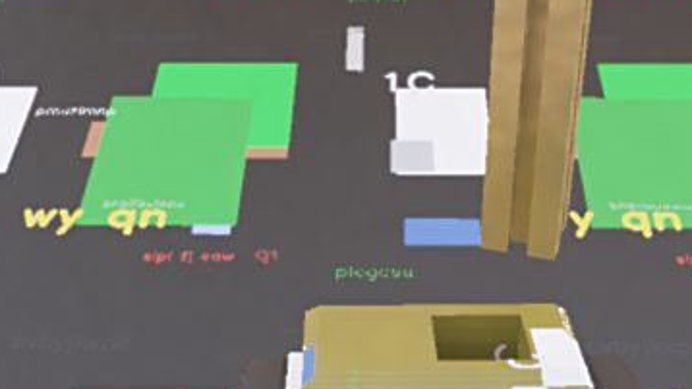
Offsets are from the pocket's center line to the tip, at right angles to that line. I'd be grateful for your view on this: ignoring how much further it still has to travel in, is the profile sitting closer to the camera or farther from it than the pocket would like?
farther
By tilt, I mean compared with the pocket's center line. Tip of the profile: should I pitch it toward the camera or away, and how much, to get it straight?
Toward, 10°
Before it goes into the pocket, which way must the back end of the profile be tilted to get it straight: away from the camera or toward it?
The back end must be tilted 10° away from the camera.
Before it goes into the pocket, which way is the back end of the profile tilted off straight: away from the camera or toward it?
The back end is tilted 10° toward the camera.
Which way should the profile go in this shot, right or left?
It should go left.
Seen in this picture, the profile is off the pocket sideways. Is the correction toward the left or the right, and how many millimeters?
Toward the left, 4.8 mm
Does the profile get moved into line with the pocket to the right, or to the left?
left
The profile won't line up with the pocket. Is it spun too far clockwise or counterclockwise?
It's spun 18° too far clockwise.
